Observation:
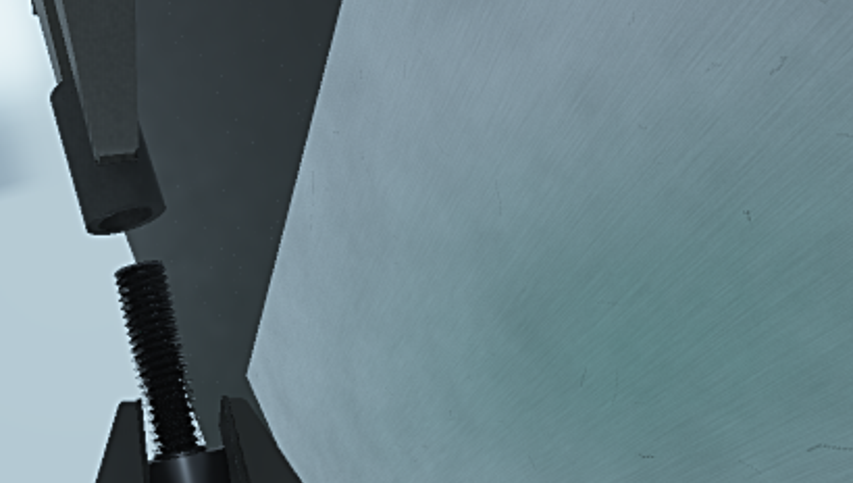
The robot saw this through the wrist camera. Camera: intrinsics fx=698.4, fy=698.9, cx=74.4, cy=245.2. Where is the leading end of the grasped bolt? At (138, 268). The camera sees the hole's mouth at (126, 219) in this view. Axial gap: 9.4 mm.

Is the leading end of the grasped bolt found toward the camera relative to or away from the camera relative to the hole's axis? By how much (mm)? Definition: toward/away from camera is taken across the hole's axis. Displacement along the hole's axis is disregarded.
Away, 1.5 mm

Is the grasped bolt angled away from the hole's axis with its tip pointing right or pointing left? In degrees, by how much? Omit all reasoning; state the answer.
Right, 4°

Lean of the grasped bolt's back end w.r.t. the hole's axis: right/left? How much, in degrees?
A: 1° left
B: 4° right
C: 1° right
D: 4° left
D
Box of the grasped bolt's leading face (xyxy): [113, 260, 164, 275]
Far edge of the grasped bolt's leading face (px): (140, 273)
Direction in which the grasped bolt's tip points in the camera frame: [-0.19, -0.95, 0.26]
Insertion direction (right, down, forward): [-0.25, -0.93, 0.28]
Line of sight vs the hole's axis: 73°
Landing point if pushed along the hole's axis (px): (125, 222)
